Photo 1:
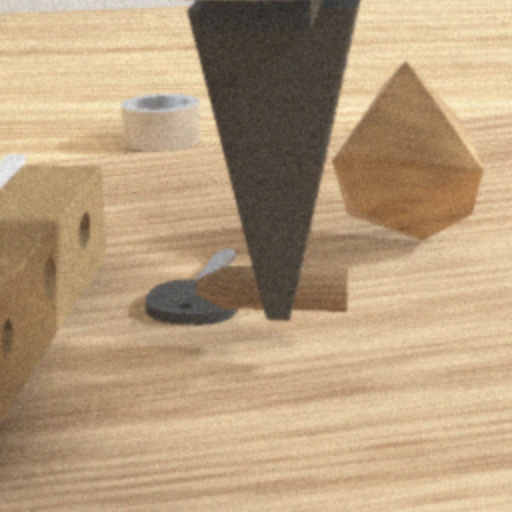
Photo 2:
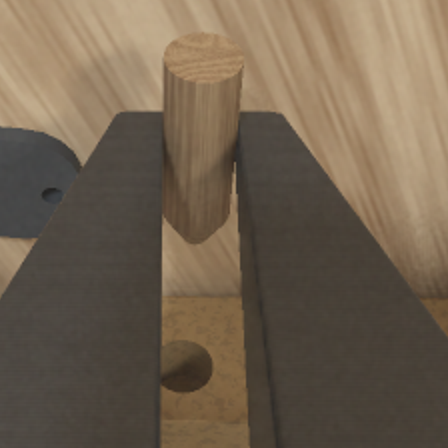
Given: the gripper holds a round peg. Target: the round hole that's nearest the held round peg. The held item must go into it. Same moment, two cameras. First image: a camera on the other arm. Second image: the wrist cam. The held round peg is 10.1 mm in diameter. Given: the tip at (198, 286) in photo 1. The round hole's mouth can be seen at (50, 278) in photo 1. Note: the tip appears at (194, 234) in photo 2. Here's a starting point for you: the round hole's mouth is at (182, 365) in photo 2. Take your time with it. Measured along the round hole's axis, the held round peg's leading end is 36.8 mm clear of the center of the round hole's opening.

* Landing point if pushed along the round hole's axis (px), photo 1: (48, 281)
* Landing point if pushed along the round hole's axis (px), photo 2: (189, 364)
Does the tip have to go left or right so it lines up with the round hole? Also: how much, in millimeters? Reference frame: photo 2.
1 mm left
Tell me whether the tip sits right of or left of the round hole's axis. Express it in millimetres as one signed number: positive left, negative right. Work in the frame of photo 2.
-1
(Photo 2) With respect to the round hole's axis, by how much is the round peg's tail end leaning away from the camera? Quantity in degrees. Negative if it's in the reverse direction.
-0.9
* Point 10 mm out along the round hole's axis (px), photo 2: (183, 335)
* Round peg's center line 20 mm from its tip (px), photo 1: (283, 288)
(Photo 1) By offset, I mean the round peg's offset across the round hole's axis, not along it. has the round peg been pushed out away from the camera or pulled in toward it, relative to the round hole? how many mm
pulled in toward the camera, 1 mm
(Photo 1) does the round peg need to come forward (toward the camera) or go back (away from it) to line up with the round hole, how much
back, 1 mm
